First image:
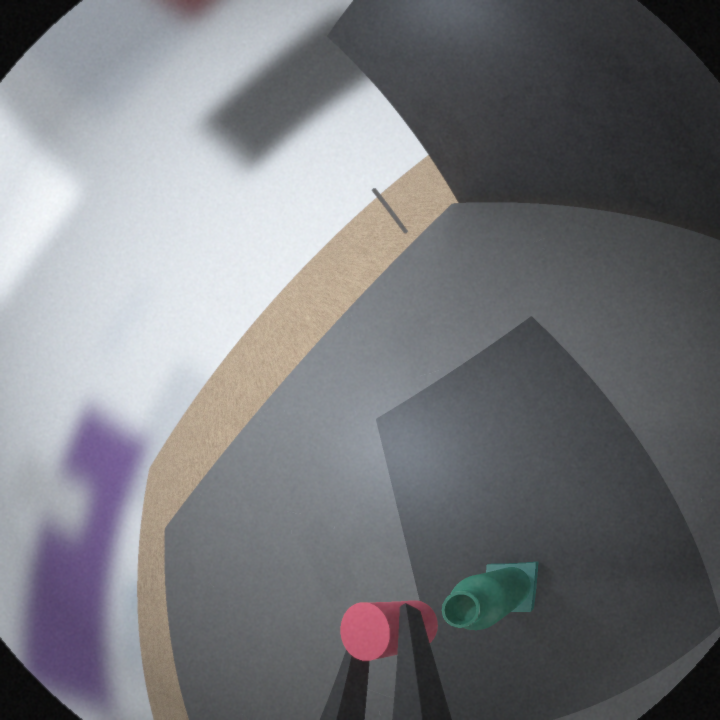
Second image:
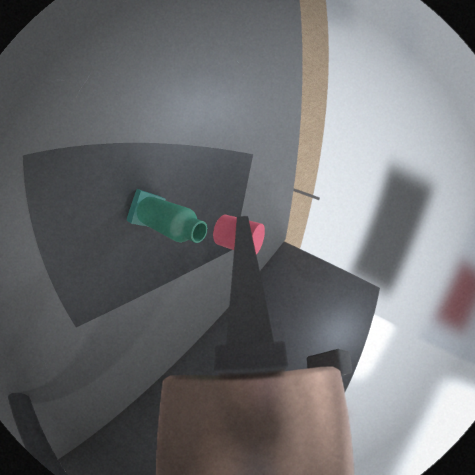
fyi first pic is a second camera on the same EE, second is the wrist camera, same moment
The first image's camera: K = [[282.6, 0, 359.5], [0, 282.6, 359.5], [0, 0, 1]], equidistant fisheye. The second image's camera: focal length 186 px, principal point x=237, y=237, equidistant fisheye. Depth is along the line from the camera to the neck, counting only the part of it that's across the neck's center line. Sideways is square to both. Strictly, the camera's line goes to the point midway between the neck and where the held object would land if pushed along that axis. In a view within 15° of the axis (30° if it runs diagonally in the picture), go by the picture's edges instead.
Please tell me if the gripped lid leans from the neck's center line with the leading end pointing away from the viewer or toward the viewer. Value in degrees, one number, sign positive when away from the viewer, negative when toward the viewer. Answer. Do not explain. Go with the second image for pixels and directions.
-2

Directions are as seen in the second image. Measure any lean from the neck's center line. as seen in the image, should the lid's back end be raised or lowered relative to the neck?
it should be lowered.

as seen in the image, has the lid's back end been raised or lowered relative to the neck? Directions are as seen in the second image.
it's been raised.

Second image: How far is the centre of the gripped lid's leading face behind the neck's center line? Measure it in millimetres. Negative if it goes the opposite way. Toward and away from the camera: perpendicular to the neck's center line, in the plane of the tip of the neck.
-6.2
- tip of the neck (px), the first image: x=460, y=609
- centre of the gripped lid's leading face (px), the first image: x=413, y=624
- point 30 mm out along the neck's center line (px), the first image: x=430, y=620
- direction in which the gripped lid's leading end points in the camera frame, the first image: [0.71, 0.54, 0.46]
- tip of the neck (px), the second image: x=199, y=232
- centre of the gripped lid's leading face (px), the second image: x=222, y=229
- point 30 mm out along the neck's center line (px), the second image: x=225, y=242
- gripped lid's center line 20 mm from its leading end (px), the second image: x=243, y=236
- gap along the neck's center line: 26.6 mm
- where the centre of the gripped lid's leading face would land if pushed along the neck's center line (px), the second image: x=199, y=221
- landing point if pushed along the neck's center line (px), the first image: x=441, y=616

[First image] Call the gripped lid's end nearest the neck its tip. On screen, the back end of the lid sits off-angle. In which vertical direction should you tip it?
Down

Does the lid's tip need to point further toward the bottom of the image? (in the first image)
No
